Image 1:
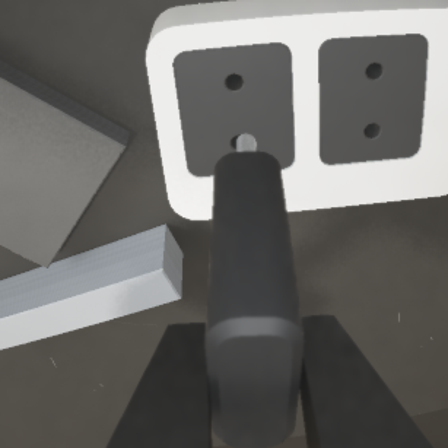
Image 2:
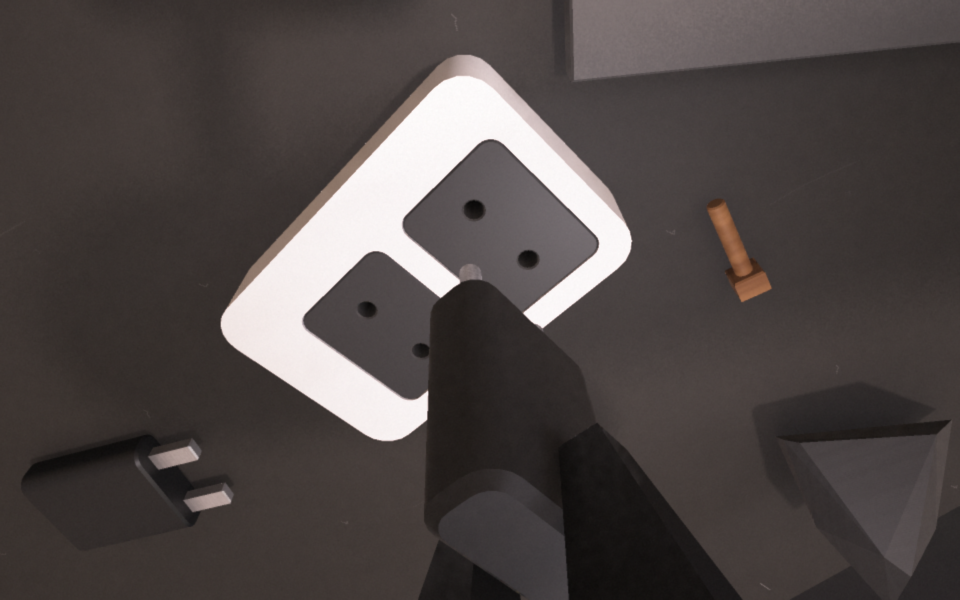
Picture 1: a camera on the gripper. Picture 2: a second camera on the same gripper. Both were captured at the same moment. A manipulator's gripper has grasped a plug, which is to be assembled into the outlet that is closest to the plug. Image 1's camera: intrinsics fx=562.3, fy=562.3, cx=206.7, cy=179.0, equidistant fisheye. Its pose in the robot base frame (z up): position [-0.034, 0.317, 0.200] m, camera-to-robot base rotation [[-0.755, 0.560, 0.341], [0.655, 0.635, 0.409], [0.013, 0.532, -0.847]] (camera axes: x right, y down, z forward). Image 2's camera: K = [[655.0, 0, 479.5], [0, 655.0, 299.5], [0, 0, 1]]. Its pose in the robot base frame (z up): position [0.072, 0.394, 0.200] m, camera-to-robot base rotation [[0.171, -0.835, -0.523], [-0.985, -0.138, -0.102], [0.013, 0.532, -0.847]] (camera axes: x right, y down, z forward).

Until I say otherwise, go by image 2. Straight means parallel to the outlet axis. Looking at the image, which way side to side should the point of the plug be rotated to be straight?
Right

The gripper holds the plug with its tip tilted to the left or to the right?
The tip is tilted to the left.

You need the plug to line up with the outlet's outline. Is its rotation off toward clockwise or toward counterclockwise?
It's off toward clockwise.

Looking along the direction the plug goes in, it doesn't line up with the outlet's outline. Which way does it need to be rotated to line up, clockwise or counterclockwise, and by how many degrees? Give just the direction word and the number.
counterclockwise 3

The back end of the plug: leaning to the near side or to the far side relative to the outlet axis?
Near side

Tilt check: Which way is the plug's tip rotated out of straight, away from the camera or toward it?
The tip is rotated 2° away from the camera.

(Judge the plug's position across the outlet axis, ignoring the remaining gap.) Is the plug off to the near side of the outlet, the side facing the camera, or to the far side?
near

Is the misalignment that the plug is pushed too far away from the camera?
No

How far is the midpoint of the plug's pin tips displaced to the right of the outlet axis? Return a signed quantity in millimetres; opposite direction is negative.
-1.1
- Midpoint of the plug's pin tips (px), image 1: (246, 176)
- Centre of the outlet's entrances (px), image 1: (237, 113)
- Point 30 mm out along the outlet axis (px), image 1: (244, 168)
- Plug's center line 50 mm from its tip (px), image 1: (252, 339)
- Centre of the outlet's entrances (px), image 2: (501, 235)
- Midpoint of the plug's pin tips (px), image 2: (502, 302)
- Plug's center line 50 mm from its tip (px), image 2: (530, 489)
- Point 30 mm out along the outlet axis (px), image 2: (507, 301)
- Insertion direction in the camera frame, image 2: [-0.01, -0.53, 0.85]
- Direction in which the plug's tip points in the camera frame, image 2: [-0.05, -0.50, 0.86]
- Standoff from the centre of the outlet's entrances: 31.5 mm
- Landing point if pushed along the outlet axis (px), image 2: (496, 233)
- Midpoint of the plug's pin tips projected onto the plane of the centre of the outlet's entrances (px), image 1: (238, 118)

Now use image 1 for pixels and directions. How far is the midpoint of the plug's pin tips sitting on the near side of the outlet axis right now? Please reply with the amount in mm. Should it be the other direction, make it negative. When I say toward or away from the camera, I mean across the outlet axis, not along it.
-1.3

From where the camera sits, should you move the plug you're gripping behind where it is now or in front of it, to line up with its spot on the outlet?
In front
